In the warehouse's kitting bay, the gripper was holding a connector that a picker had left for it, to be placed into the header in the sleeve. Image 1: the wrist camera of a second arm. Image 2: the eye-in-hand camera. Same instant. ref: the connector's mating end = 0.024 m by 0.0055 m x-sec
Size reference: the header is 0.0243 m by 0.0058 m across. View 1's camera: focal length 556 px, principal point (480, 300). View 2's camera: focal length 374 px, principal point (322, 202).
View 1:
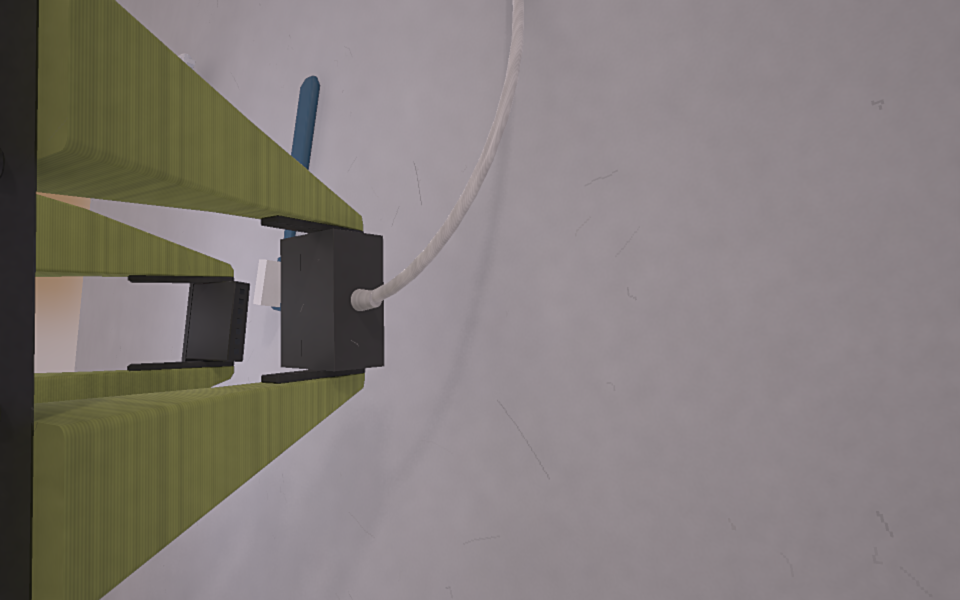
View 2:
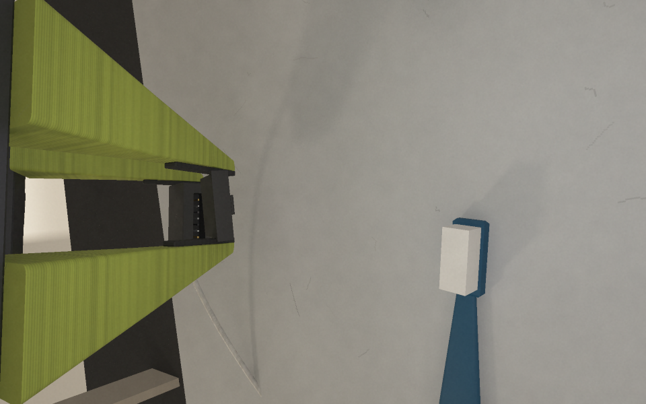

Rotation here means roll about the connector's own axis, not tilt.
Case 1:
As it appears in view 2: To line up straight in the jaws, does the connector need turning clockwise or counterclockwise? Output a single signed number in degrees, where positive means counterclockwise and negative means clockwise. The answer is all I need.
-6
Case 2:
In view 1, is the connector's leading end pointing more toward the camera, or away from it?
Toward
